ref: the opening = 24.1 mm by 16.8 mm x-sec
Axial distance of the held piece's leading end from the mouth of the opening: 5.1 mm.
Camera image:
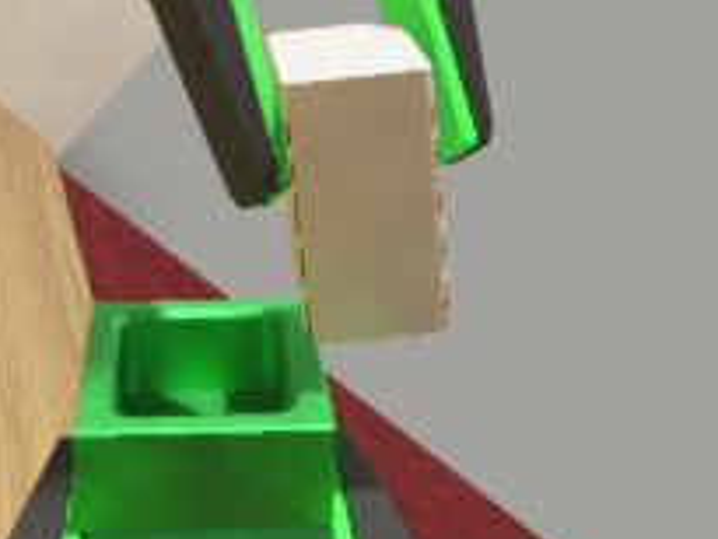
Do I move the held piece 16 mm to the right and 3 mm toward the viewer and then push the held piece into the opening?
No. That move goes the wrong way. Tilt the held piece's tail end 6° to the right, pivoting on its leading end. Shift the held piece 16 mm to the left and 3 mm toward the viewer. Then slide it straight in.
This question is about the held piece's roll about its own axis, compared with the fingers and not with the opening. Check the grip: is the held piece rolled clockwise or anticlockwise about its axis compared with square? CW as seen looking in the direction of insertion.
clockwise
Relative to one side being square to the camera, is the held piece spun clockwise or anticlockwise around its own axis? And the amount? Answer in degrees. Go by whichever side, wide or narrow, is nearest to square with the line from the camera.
anticlockwise, 5°
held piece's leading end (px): x=366, y=298
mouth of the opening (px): x=202, y=357
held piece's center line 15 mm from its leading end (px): x=353, y=151
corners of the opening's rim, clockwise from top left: x=120, y=312, x=281, y=308, x=296, y=410, x=110, y=414
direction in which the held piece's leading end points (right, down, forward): [0.11, 0.90, 0.43]
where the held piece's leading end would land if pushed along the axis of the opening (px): x=365, y=345
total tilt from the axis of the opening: 6°
